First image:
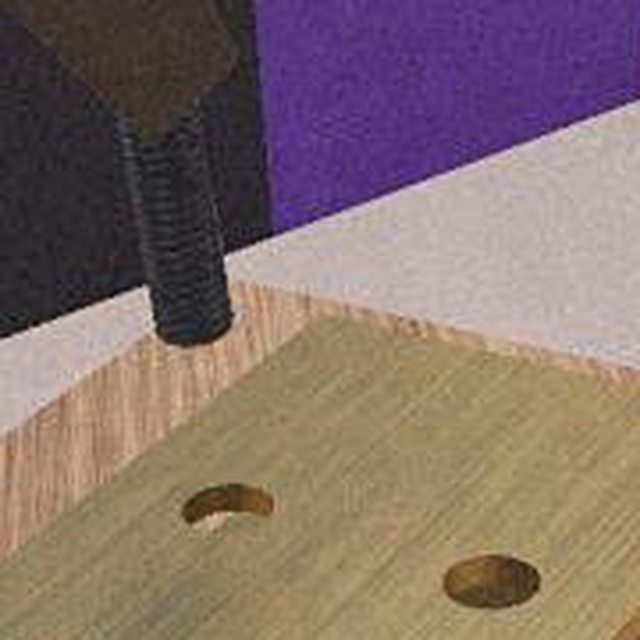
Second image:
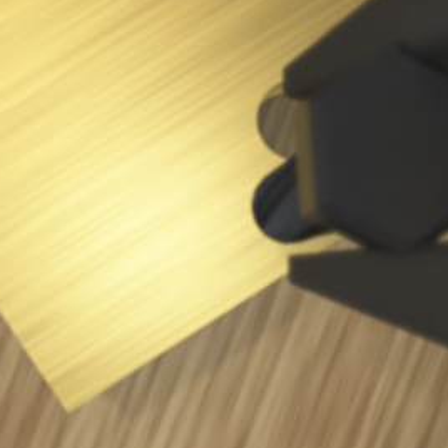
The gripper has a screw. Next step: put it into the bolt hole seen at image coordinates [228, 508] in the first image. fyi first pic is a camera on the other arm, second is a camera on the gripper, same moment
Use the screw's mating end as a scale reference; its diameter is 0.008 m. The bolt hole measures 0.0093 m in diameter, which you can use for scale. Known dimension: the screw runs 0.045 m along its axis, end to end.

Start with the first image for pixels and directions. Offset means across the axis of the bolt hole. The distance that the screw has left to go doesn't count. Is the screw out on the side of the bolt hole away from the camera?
Yes
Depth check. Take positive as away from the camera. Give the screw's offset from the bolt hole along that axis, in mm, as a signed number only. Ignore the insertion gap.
+10.4
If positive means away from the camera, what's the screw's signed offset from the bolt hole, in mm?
+10.4 mm
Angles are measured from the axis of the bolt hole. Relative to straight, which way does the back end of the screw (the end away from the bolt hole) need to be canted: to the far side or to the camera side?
Far side
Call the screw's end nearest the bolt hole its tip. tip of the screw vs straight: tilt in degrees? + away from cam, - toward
+5.4°
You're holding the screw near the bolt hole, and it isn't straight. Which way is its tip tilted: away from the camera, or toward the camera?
away
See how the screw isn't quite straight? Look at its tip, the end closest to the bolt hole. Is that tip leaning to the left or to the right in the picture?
Right
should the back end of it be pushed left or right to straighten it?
right
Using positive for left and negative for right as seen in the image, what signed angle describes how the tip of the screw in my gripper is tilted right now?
-3.1°
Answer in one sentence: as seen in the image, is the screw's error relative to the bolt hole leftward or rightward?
Its error is leftward.
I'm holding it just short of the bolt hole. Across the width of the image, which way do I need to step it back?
To the right.
